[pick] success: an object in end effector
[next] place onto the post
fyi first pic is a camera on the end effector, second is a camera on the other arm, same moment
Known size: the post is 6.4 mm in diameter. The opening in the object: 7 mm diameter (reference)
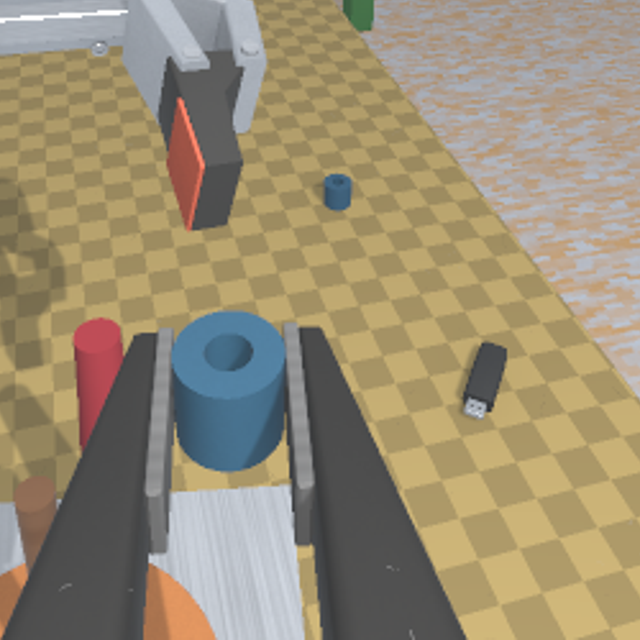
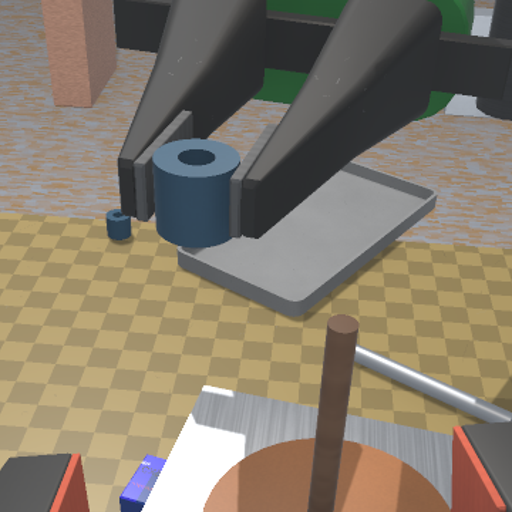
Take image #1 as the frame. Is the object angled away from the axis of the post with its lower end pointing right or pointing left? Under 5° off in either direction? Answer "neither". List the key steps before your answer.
Lower end at x=230, y=424
10 mm back along its center line: x=229, y=376
If it were straight, that would be at x=229, y=376
The difference has a component of 0.0 px right
At about 6.9 px/mm, that's 0.0 / 6.9 = 0.0 mm
Its tail end leans asin(0.0 / 10) = 0° that way
=> neither
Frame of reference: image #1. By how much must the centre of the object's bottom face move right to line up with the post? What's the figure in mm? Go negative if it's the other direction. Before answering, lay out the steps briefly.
Lower end at x=230, y=424, post at x=34, y=493
Gap along the axis ≈ 15.3 mm
Pushed straight on, it lands at x=232, y=492
Its miss has a component of 198.0 px right
Scale that way ≈ 6.54 px/mm
Offset = 198.0 / 6.54 = 30.3 mm
=> -30.3
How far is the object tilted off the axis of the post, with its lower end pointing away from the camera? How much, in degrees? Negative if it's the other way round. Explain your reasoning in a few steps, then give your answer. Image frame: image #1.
If it were straight, the object would be seen about 39° from end-on
It's seen about 39° from end-on
Its tail end leans 39 - 39 = 0°
=> 0
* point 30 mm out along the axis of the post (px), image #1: x=9, y=353
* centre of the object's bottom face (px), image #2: x=197, y=227
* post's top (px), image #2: x=343, y=323
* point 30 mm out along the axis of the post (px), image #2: x=359, y=187
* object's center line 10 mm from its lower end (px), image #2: x=196, y=181
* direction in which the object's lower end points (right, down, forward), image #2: [-0.04, 0.78, 0.62]
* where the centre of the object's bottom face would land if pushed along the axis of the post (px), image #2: x=198, y=291
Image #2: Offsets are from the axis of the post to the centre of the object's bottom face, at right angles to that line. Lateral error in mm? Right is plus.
-29.8 mm
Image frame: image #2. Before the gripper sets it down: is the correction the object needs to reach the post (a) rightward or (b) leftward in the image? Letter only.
a
